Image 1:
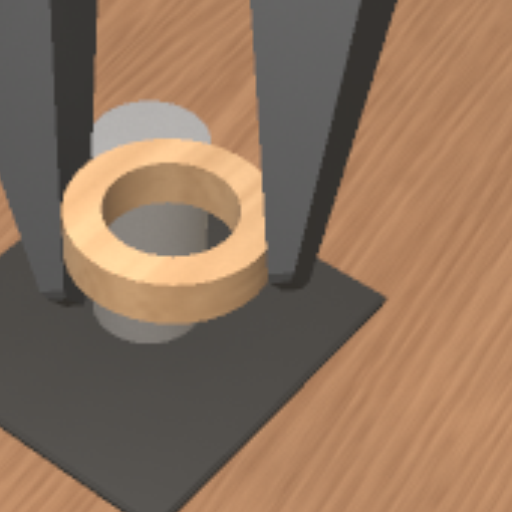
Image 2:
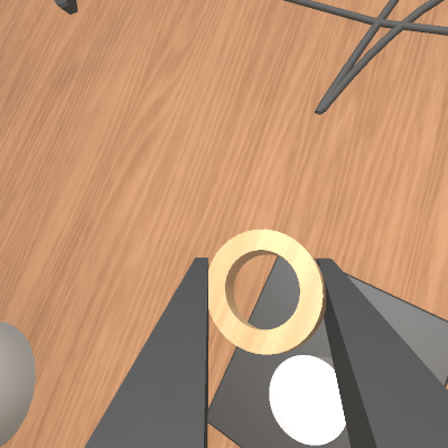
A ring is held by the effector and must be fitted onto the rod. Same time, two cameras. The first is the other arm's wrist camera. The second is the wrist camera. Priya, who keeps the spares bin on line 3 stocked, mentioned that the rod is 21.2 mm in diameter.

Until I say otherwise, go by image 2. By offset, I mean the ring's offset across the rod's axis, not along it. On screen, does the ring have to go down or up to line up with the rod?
Down
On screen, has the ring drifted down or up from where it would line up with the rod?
Up
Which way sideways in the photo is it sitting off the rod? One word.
left
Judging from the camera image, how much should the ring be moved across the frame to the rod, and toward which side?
7.7 mm toward the right
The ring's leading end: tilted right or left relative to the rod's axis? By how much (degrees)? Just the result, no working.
0°
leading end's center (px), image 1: (169, 248)
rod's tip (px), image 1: (149, 140)
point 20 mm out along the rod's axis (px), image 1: (149, 48)
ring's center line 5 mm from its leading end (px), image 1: (170, 224)
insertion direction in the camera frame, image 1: [0.02, 0.67, 0.74]
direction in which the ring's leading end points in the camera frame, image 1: [0.01, 0.69, 0.73]
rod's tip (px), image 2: (307, 398)
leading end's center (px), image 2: (268, 291)
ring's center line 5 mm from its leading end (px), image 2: (264, 289)
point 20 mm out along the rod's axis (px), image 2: (294, 403)
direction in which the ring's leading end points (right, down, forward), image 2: [0.40, 0.39, 0.83]
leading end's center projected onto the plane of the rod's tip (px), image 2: (270, 292)
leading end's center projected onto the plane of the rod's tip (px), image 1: (169, 258)
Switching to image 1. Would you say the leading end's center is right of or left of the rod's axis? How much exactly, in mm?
3.6 mm right
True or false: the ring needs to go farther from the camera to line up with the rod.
True
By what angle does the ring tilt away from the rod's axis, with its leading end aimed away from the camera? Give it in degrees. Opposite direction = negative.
-2
